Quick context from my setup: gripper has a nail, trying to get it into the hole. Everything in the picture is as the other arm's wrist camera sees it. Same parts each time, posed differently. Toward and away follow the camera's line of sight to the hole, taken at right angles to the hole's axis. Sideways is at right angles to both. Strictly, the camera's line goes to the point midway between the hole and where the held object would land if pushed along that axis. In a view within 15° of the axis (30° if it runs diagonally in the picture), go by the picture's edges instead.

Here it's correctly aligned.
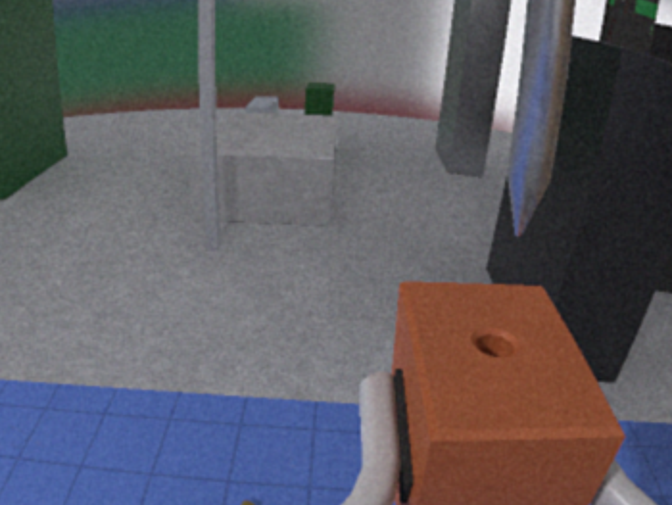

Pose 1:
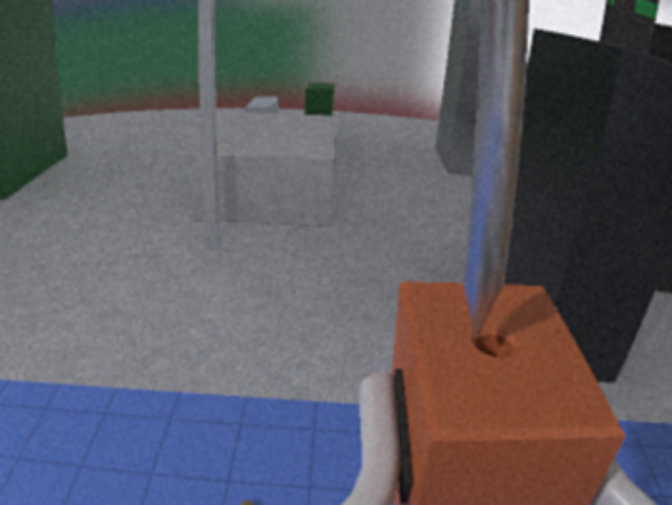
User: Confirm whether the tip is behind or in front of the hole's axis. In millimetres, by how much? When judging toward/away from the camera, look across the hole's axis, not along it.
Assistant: in front, 3.5 mm
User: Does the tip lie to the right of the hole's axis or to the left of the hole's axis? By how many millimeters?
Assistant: left, 3.2 mm
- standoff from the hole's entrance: 2.8 mm

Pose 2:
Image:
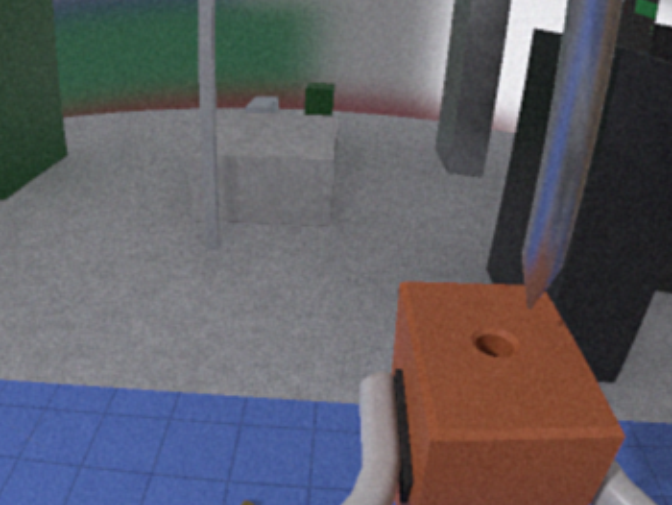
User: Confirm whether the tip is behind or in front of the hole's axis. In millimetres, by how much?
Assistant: in front, 0.4 mm
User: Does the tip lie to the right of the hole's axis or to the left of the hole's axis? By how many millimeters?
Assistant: right, 3.9 mm
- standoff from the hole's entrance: 8.0 mm

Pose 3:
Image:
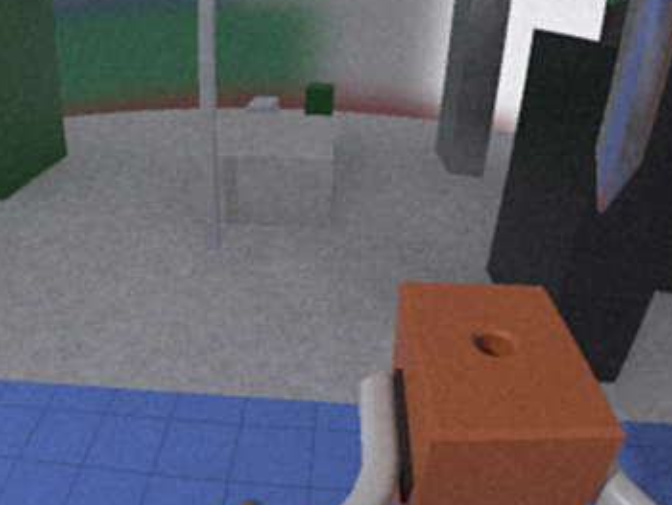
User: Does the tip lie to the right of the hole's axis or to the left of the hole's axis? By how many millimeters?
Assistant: right, 10.6 mm
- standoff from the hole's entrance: 25.2 mm

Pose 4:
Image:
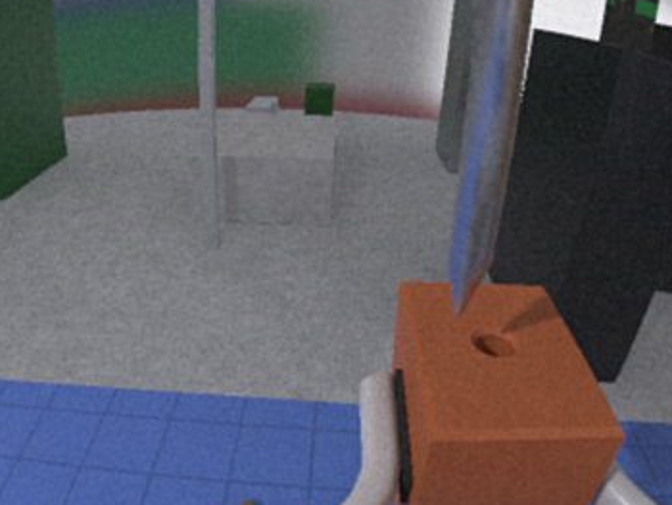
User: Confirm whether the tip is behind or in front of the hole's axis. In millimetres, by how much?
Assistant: in front, 7.6 mm
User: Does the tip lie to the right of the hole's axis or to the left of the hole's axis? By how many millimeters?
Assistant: left, 6.3 mm
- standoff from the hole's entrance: 8.5 mm

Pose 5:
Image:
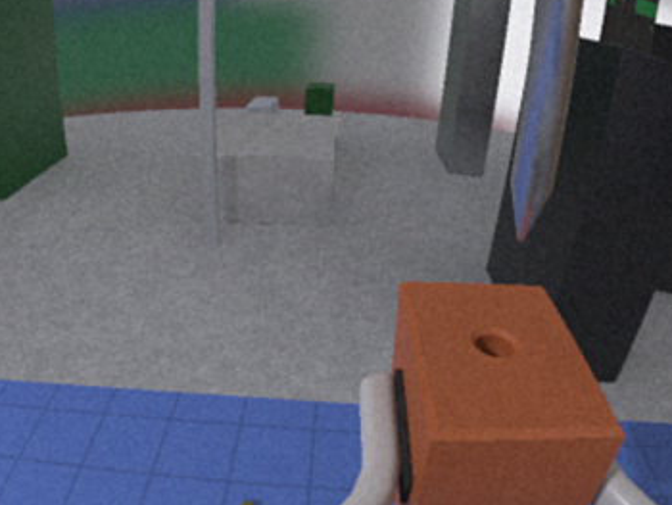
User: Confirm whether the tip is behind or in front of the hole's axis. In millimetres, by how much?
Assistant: behind, 2.7 mm
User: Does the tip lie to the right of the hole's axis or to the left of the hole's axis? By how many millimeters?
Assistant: right, 0.5 mm
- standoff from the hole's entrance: 16.9 mm

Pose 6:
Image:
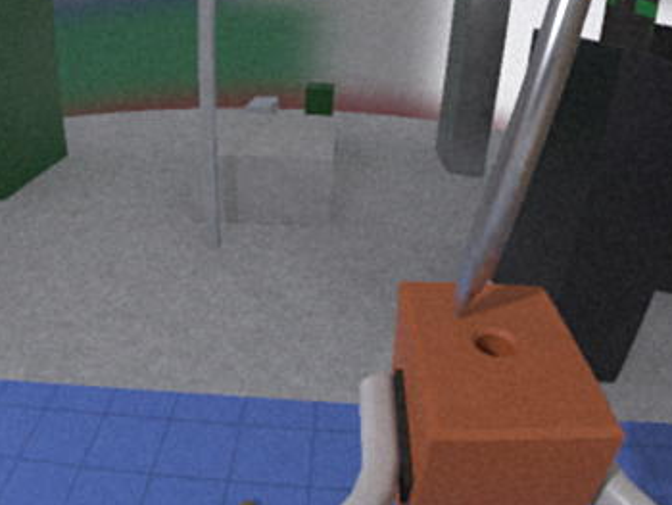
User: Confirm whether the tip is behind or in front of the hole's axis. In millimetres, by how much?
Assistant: behind, 4.6 mm
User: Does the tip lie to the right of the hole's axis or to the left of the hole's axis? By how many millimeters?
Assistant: left, 7.1 mm
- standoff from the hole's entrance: 0.3 mm

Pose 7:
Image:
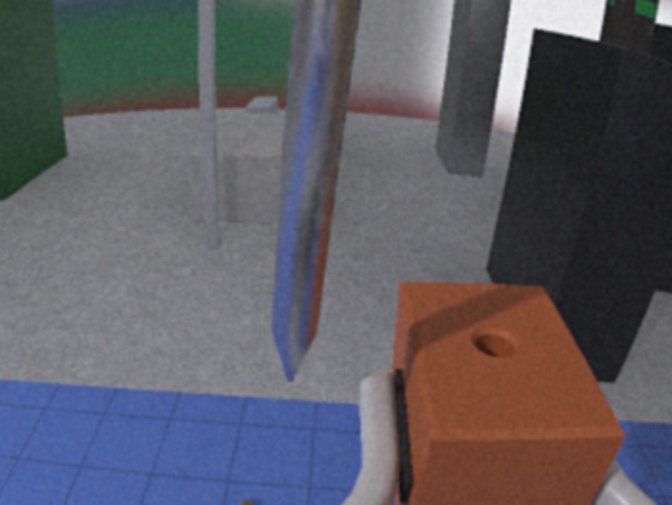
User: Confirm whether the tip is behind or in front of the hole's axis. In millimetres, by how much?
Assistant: in front, 17.1 mm
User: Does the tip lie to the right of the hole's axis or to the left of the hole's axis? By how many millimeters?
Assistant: left, 29.2 mm
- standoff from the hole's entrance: 2.1 mm
